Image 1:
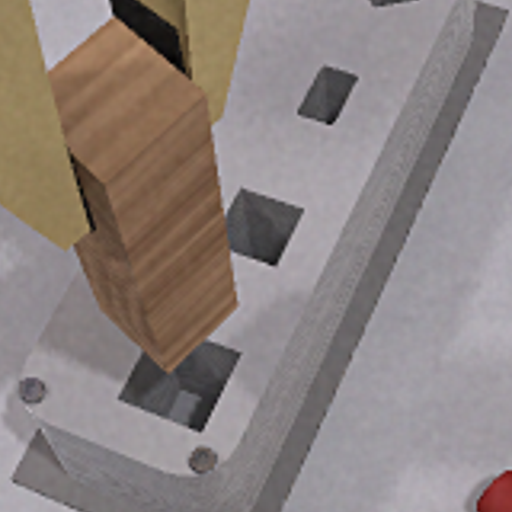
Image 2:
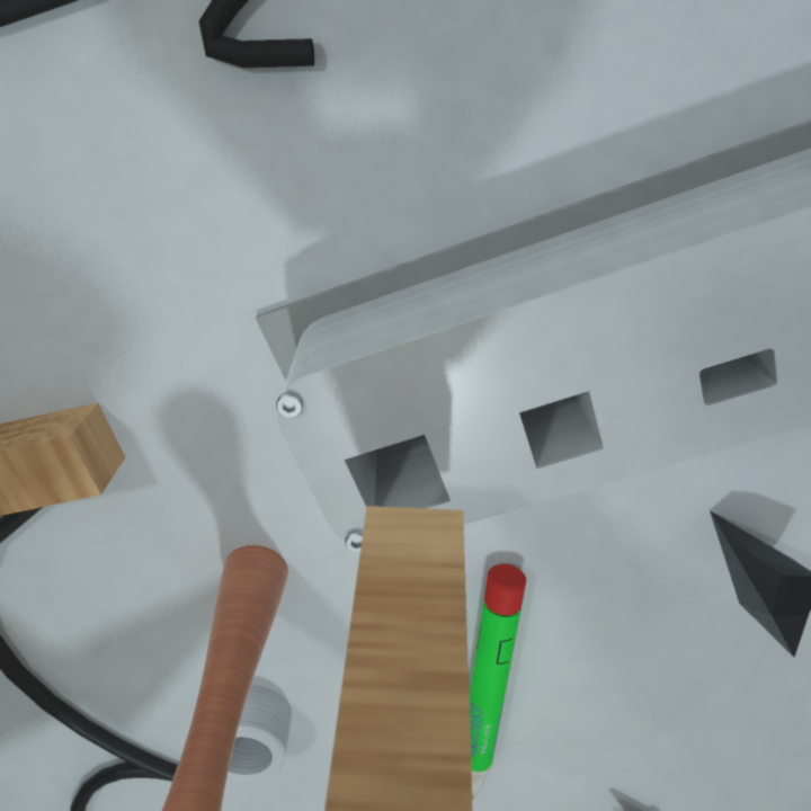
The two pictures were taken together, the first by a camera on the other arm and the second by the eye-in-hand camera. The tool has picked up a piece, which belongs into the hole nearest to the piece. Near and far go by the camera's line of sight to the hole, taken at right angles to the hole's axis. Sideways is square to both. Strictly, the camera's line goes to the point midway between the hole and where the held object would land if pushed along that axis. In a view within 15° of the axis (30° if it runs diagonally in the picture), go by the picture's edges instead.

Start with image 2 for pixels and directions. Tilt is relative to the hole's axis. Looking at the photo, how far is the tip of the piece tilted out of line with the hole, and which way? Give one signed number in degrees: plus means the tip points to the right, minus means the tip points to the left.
4°
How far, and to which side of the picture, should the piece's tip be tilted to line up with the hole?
4° to the left
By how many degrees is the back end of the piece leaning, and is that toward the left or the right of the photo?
4°, toward the left.
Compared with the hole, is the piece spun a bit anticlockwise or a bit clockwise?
clockwise
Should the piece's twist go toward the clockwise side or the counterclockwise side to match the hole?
counterclockwise
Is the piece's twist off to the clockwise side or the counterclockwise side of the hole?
clockwise
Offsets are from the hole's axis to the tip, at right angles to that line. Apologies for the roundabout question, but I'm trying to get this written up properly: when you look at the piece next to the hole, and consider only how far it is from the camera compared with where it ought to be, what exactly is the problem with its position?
It's too close to the camera
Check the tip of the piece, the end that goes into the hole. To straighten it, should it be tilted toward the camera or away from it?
Away from it
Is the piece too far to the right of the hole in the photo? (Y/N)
Y
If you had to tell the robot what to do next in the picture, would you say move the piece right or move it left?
I'd say move it left.
